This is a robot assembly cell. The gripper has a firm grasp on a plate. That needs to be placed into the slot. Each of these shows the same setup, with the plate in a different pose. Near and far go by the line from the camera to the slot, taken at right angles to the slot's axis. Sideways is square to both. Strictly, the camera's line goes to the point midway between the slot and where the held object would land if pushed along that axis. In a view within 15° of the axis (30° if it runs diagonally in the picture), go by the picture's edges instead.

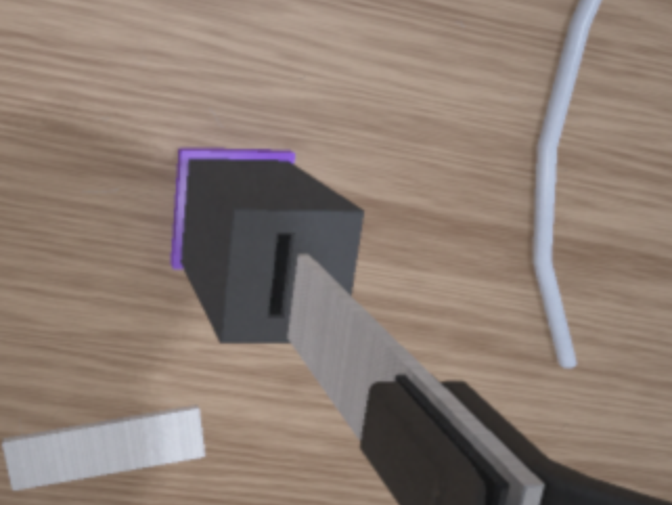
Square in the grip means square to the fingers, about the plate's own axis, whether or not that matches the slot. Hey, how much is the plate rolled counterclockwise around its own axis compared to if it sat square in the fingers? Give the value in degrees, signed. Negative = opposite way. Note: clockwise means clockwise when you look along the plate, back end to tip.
0
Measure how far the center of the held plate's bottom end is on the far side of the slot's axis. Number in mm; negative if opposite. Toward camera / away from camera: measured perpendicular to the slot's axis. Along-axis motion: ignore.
0.0
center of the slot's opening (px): (280,276)

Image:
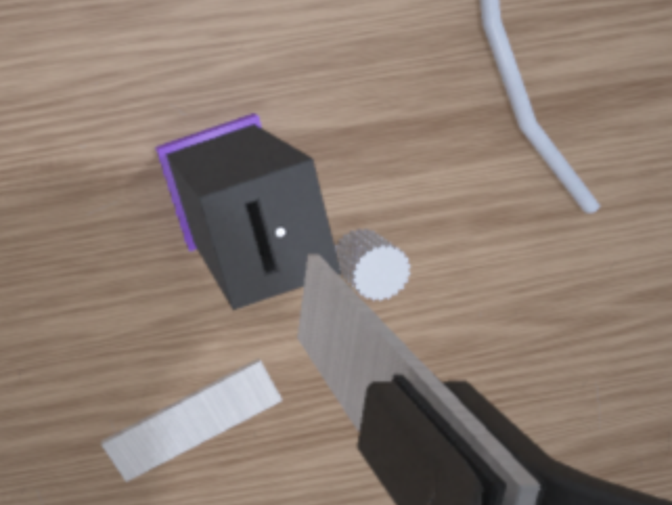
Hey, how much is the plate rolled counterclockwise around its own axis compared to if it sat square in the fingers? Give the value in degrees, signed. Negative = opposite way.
0
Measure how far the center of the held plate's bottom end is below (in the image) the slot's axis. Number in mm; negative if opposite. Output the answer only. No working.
2.3
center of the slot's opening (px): (261,238)

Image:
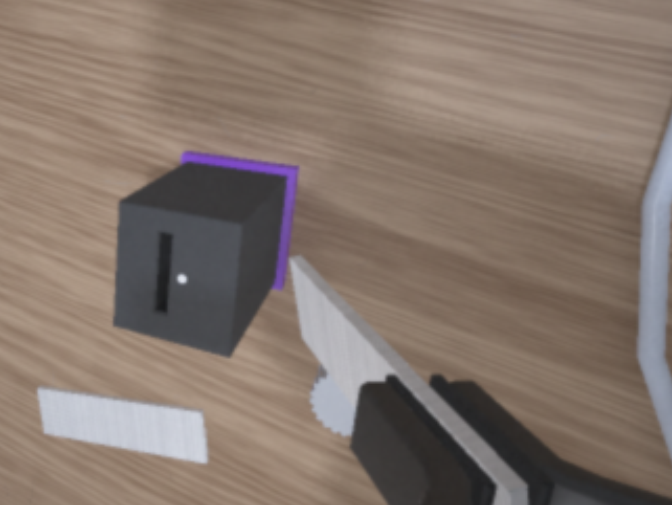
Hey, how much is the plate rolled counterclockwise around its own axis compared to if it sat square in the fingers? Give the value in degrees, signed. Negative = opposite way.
15
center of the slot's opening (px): (162,273)

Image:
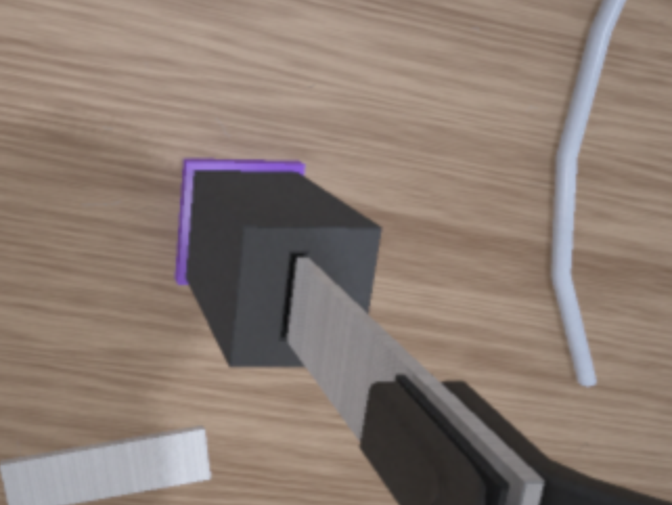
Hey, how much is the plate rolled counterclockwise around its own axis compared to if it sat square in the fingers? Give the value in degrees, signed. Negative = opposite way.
0
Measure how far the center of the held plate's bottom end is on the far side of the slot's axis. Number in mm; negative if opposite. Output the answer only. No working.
-0.3
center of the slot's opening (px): (293,296)

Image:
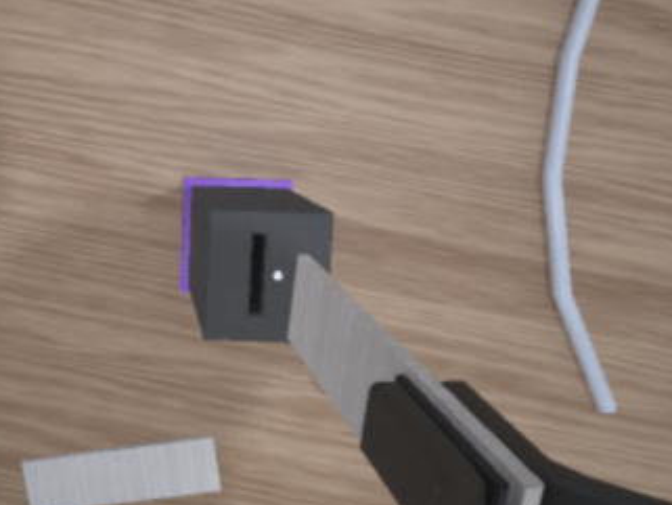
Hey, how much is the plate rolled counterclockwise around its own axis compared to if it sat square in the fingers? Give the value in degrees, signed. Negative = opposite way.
0
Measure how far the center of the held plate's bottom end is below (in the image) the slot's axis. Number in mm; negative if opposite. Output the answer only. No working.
-1.0
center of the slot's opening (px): (257,274)

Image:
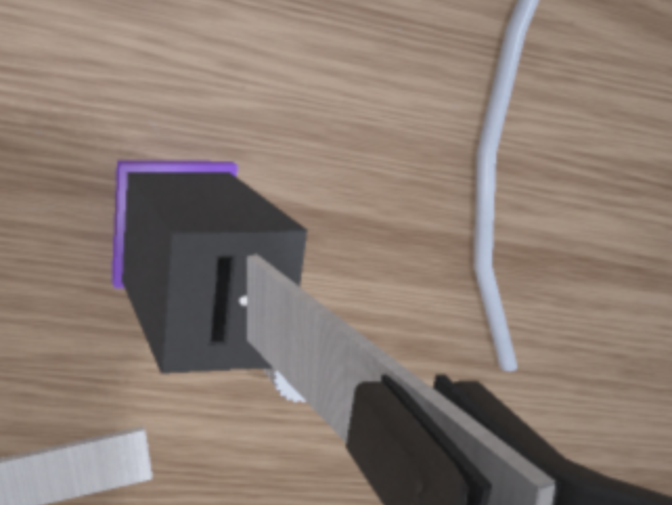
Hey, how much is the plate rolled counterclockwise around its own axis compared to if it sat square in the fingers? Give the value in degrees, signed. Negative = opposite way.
6
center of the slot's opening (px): (222,300)
